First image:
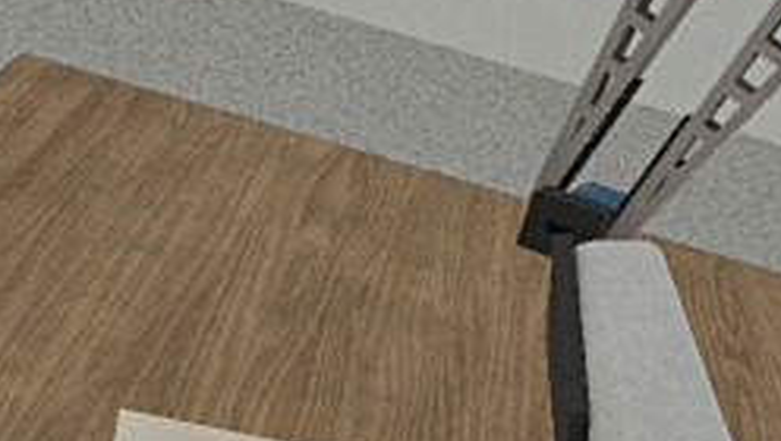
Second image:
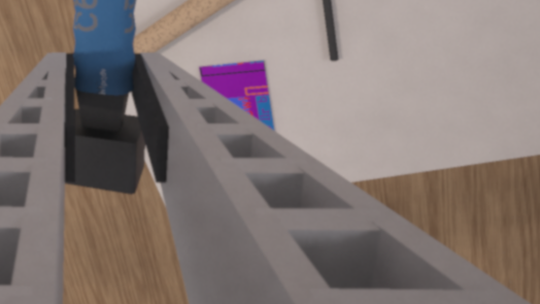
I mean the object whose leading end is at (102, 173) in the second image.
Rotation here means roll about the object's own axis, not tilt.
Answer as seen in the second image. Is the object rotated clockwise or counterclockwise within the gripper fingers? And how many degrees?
Clockwise, 16.4 degrees
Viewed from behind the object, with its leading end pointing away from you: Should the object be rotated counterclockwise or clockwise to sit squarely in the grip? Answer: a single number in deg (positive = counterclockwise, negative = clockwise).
16.4
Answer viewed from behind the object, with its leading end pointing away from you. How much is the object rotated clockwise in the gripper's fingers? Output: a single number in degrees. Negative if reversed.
16.4
